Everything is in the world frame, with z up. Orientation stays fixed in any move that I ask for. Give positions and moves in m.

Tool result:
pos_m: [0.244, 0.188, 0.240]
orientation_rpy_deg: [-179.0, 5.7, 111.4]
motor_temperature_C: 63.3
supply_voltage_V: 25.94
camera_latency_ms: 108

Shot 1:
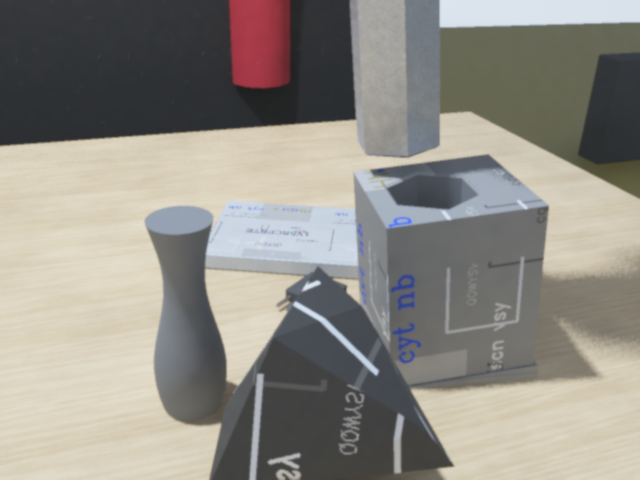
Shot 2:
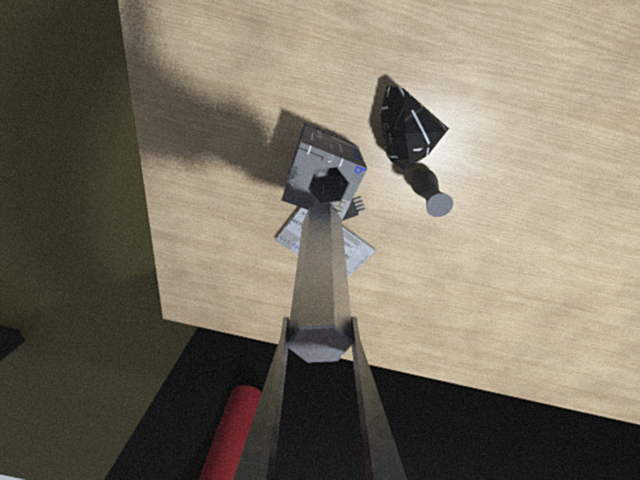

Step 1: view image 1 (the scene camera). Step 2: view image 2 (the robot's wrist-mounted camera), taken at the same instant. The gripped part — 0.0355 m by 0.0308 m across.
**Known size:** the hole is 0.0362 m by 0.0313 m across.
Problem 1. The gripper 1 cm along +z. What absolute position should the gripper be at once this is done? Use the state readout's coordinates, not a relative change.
[0.244, 0.188, 0.250]
